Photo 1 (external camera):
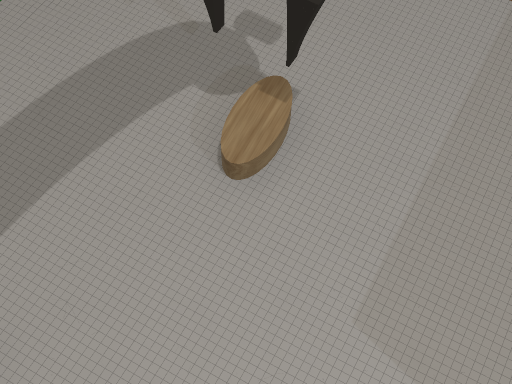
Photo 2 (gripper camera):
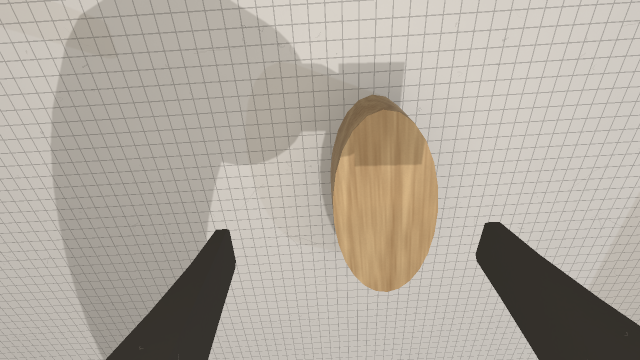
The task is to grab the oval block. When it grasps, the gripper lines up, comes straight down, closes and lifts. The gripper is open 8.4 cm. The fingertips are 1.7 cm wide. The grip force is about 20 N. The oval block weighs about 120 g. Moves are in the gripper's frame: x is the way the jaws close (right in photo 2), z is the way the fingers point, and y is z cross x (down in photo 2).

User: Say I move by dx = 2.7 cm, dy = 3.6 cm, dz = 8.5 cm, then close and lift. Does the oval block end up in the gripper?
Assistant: Yes.

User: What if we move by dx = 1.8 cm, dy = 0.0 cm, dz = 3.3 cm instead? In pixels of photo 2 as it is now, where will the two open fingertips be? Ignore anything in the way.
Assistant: (292, 193) and (484, 188)

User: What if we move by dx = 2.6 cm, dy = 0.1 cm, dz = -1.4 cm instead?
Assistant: (309, 276) and (589, 269)

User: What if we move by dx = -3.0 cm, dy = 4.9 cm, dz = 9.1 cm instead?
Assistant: (232, 212) and (354, 209)

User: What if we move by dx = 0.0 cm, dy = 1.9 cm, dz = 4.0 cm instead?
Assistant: (258, 219) and (430, 215)

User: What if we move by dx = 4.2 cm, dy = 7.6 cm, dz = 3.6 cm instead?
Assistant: (343, 305) and (491, 300)

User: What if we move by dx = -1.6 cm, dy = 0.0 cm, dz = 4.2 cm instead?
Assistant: (219, 185) and (400, 180)

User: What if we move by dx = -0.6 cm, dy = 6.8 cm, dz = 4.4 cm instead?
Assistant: (259, 286) and (404, 282)

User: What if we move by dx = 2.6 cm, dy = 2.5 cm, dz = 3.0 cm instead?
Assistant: (311, 241) and (490, 236)
